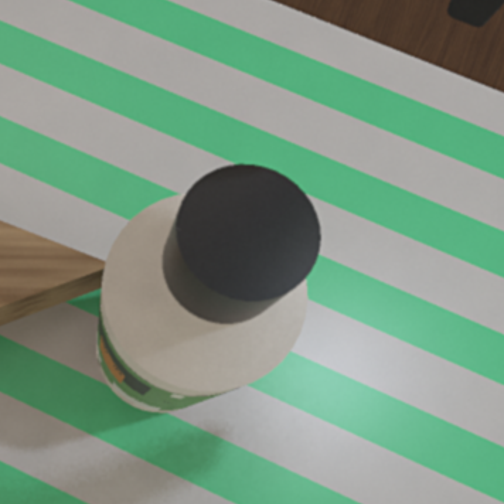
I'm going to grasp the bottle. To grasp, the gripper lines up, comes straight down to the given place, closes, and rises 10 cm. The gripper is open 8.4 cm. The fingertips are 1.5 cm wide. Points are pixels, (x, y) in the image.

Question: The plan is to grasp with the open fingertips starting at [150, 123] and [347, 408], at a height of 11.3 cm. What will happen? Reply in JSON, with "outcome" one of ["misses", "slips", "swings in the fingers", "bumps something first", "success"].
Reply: {"outcome": "success"}
